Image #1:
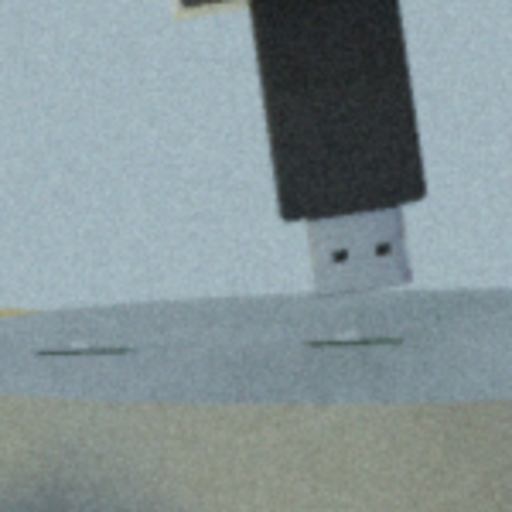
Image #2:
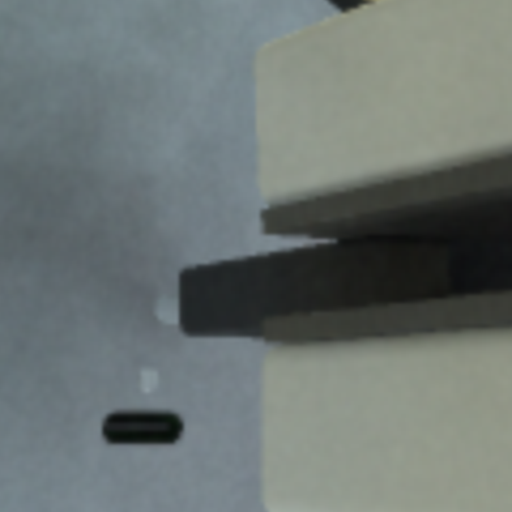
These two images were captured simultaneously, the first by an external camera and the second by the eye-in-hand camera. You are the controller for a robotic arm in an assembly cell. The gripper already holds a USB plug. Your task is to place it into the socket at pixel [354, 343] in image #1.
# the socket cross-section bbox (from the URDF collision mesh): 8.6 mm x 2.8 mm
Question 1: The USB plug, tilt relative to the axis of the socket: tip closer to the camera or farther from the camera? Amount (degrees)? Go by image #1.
Closer, 6°
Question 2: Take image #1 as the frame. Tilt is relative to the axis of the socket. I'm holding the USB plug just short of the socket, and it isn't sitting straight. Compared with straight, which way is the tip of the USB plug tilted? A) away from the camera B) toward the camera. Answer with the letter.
B
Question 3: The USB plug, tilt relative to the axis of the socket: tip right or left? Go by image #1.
Right
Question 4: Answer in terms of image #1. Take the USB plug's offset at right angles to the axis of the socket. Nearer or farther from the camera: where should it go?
nearer
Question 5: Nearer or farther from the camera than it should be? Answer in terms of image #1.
farther
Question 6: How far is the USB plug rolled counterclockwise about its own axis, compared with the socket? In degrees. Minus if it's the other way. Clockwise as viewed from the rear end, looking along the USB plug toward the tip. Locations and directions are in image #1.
1
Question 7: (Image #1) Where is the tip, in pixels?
[365, 291]
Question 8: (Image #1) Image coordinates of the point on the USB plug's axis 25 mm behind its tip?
[323, 7]
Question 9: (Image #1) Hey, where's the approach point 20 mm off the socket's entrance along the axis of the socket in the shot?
[353, 106]
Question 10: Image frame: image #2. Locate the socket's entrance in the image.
[143, 428]
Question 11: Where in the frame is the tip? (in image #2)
[196, 310]
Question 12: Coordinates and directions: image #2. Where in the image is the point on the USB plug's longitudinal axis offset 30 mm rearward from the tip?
[422, 281]
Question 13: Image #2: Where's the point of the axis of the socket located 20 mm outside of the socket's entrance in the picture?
[297, 462]
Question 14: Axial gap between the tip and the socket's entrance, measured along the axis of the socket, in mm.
3 mm
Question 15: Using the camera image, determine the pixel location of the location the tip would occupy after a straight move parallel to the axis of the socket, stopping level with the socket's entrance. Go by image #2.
[172, 307]
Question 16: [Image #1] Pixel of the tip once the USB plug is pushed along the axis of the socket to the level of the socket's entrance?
[365, 329]
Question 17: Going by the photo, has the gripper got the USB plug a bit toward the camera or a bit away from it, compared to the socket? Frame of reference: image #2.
A bit away from the camera, 1 mm.
